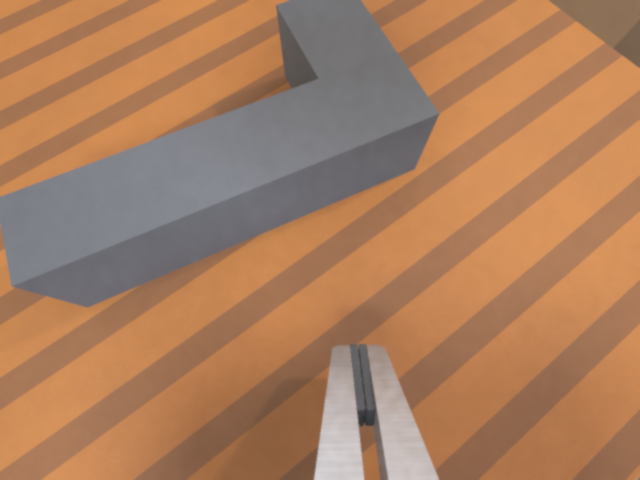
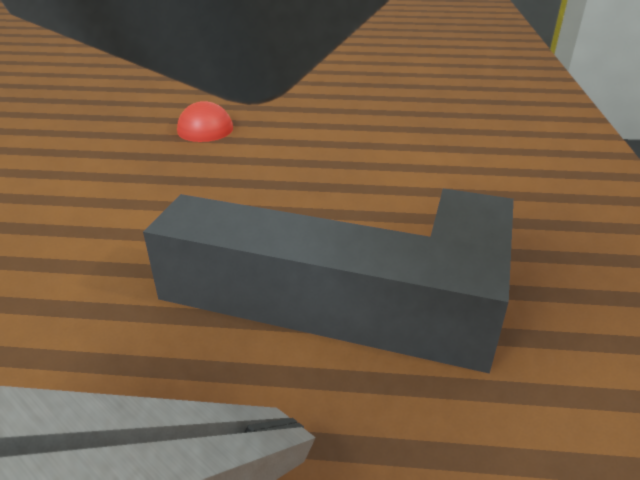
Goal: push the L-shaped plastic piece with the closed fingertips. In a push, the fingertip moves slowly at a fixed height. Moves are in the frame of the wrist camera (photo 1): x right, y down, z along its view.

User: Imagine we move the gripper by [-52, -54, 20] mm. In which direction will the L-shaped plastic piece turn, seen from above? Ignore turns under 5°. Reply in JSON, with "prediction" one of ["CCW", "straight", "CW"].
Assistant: {"prediction": "CW"}

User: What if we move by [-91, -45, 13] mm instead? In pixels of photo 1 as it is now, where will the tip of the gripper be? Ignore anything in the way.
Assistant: [70, 201]

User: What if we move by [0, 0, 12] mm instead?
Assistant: [353, 340]

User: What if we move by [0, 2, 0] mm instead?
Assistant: [357, 357]

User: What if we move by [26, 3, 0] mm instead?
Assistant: [448, 360]

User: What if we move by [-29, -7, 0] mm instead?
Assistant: [255, 329]
